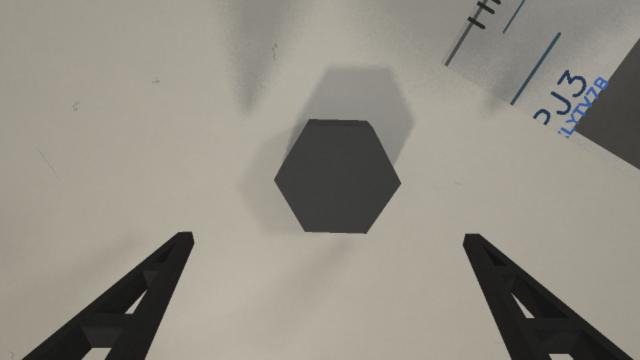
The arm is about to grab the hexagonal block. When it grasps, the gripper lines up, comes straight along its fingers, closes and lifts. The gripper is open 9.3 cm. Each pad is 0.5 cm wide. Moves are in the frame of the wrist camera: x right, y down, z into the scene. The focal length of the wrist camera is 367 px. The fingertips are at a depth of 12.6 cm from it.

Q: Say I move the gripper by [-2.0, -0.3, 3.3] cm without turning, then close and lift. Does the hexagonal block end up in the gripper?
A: No.

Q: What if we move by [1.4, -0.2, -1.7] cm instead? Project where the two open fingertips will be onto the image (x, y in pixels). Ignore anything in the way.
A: [219, 238] and [532, 240]
